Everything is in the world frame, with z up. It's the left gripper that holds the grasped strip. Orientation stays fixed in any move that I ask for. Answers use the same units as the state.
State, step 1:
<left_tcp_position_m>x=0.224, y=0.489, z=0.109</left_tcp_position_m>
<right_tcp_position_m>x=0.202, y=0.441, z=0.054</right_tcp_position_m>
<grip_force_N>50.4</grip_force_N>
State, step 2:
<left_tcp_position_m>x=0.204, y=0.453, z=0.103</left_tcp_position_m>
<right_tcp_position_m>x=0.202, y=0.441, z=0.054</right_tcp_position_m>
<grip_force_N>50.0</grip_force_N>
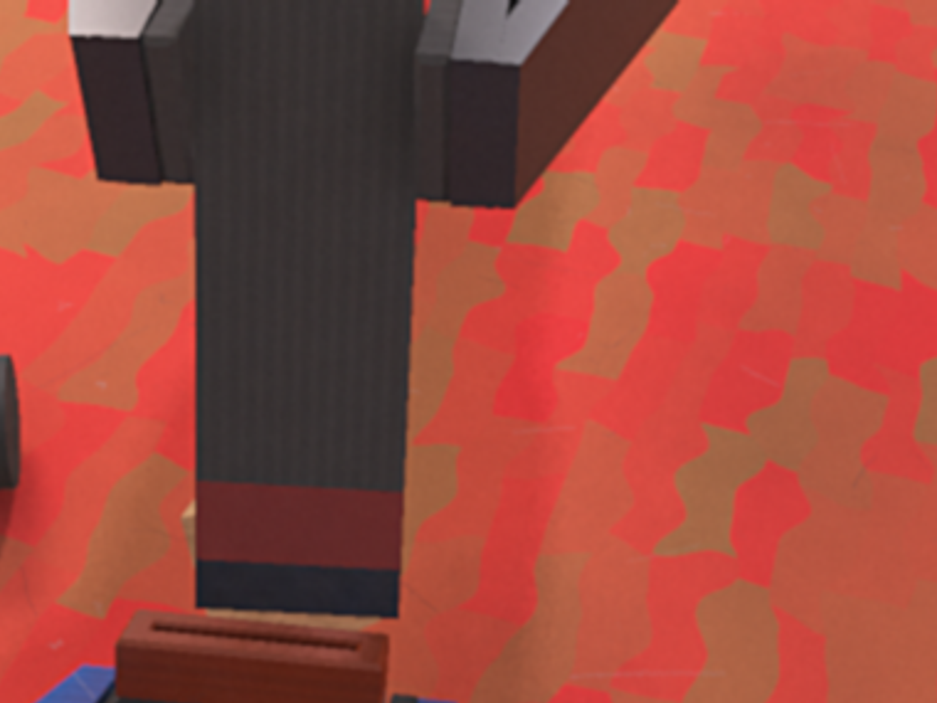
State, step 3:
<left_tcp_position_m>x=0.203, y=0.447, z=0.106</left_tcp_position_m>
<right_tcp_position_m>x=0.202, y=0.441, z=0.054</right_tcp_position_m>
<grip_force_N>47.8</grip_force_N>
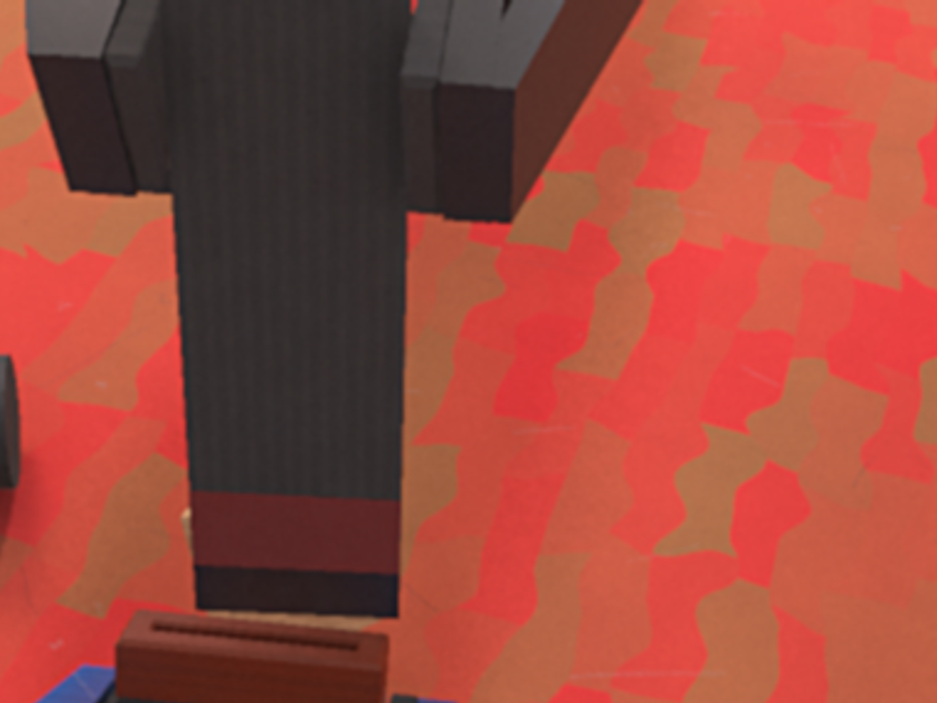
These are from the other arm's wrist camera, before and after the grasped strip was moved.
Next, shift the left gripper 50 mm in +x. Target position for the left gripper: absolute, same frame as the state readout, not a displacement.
x=0.253, y=0.447, z=0.106
